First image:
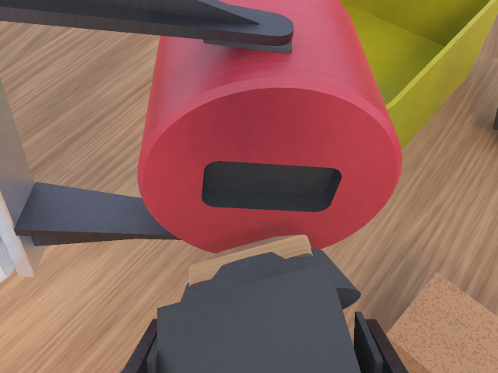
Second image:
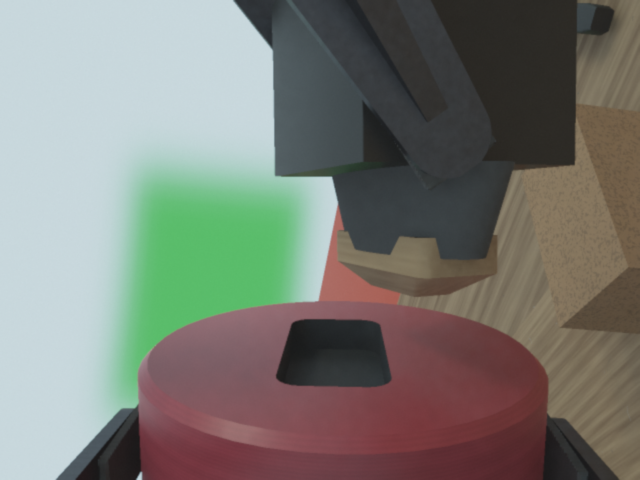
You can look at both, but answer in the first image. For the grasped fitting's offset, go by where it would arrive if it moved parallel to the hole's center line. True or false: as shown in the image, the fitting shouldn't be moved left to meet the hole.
True
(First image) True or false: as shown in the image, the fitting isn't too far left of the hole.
False
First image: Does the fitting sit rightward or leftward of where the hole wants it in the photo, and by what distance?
Leftward, 7 mm
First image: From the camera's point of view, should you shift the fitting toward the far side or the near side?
The near side
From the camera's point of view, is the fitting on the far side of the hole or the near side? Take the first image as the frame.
The far side
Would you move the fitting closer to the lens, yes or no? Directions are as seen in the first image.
Yes
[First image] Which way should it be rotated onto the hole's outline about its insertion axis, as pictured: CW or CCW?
CW
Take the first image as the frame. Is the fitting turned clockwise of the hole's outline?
No.
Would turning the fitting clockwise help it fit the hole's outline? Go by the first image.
Yes.
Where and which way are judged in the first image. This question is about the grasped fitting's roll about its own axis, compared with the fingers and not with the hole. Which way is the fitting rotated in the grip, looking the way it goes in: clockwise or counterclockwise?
counterclockwise
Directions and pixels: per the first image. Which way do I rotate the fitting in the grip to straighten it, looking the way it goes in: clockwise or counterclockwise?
clockwise
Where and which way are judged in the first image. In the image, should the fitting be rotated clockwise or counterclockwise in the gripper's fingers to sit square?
clockwise
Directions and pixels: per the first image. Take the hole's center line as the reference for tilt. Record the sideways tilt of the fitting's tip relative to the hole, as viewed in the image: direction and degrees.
Left, 5°
